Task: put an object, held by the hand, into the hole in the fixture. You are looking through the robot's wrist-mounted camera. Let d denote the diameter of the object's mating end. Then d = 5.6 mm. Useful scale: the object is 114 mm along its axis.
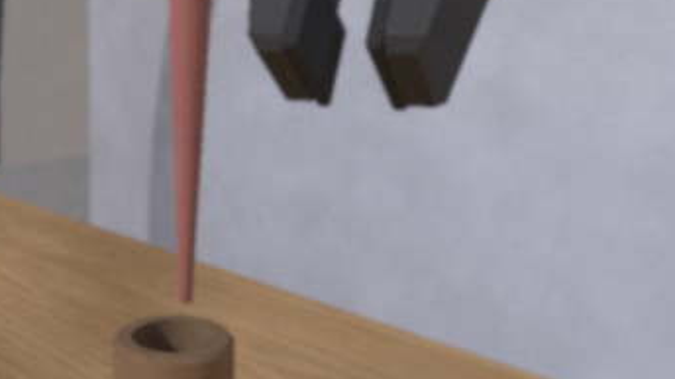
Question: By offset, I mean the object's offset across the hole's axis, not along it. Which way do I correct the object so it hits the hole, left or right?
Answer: left
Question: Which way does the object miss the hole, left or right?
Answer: right
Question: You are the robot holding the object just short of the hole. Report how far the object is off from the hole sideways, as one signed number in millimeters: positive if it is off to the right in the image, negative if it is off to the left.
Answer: +1.0 mm
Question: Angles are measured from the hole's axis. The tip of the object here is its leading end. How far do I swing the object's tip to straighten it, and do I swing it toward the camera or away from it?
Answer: 3°, toward the camera
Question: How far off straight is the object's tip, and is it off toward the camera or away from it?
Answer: 3°, away from the camera
